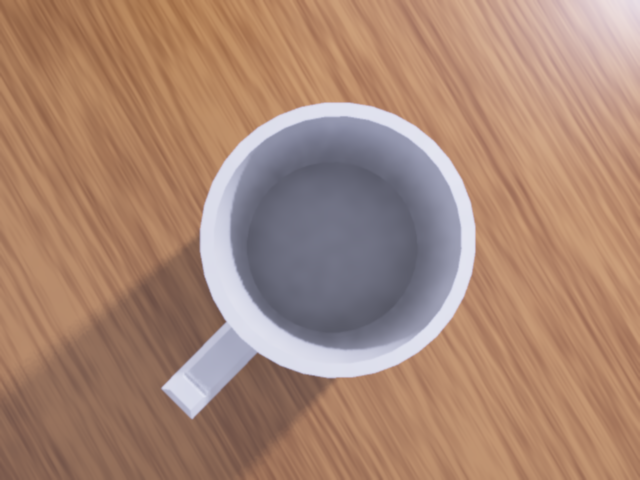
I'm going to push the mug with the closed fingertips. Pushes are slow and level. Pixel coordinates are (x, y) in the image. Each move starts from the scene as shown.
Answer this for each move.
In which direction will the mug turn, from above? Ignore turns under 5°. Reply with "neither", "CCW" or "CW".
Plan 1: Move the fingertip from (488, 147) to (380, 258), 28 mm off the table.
CW
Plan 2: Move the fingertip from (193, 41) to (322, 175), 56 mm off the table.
CW
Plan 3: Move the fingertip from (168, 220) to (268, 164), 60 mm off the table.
CW
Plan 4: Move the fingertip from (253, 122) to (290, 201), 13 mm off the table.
neither
